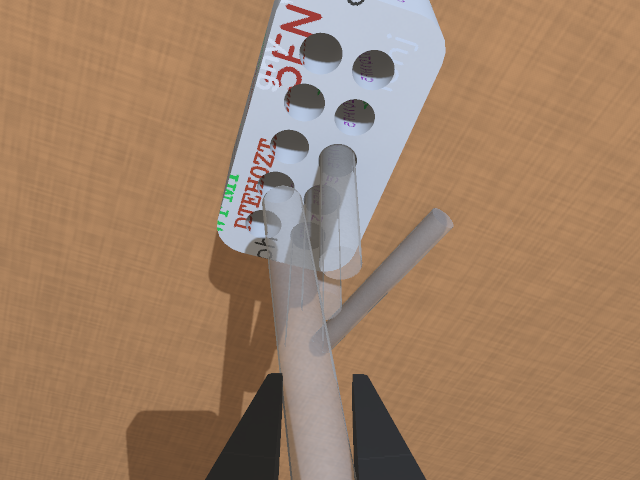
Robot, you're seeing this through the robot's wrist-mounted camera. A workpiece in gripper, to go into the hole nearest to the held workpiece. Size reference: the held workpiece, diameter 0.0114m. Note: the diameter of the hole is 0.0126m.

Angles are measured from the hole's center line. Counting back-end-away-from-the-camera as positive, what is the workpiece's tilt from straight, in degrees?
-2 degrees

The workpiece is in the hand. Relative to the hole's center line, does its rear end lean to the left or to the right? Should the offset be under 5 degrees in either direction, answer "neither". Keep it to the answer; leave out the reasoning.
Right

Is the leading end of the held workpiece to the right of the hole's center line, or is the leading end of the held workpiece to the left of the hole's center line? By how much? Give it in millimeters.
Left, 0.8 mm

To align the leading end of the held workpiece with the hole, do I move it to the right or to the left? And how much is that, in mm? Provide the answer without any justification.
Right, 0.8 mm

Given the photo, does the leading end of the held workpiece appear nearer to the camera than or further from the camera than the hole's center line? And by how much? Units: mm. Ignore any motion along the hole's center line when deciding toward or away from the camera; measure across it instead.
Nearer, 0.1 mm
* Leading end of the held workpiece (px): (282, 201)
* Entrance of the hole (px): (289, 147)
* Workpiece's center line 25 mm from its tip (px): (290, 255)
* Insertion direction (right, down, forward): [0.01, -0.62, 0.79]
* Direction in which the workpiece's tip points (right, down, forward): [-0.13, -0.60, 0.79]
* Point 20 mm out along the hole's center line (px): (286, 181)
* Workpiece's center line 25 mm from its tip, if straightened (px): (276, 257)
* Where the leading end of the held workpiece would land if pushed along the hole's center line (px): (287, 146)
